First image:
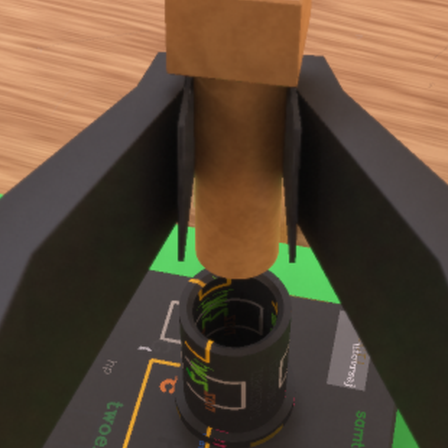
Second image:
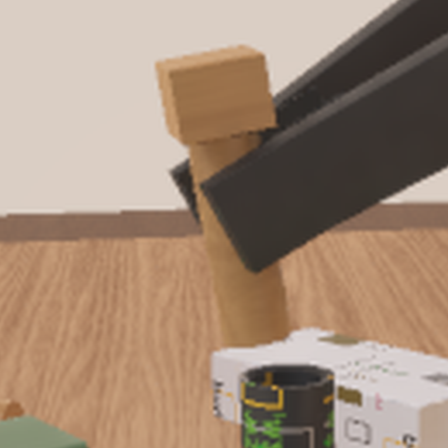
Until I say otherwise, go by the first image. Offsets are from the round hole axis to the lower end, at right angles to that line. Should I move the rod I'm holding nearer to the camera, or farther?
I should move it nearer.

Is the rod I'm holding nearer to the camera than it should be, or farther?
It's farther than it should be.

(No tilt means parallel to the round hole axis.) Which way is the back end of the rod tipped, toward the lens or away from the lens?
Away from the lens

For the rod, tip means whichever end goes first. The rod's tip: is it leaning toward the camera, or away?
toward

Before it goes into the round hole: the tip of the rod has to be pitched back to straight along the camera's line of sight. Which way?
Away from the lens
